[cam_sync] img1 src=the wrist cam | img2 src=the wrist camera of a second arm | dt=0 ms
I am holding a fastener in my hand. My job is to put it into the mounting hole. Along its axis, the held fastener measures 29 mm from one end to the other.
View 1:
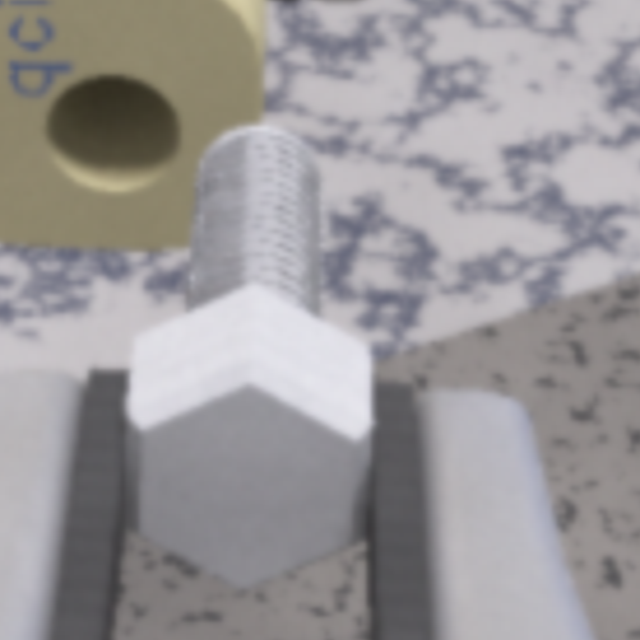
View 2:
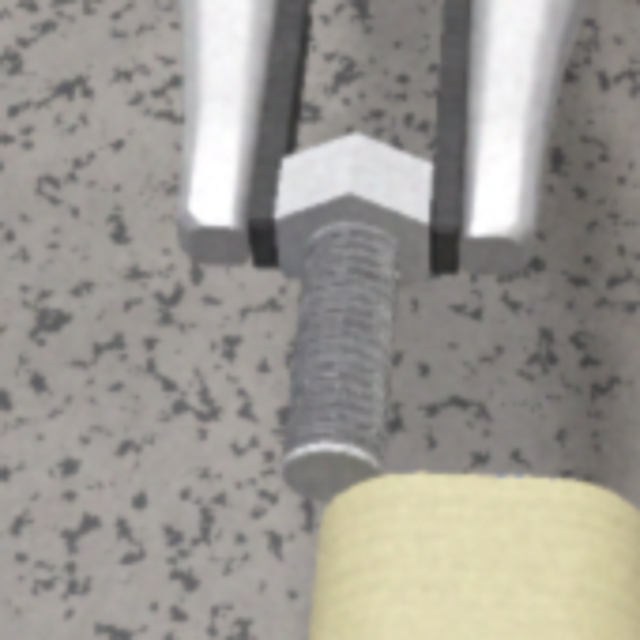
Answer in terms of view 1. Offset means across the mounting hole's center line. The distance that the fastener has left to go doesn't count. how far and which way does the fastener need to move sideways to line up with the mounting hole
9.5 mm left

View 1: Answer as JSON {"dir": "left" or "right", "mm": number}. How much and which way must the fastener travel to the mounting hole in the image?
{"dir": "left", "mm": 9.5}

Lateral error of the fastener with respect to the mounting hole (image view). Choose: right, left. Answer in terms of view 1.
Right

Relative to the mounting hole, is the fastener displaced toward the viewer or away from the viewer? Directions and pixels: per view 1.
Toward the viewer

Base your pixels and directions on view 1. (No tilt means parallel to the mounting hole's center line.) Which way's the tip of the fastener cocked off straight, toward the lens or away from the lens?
Away
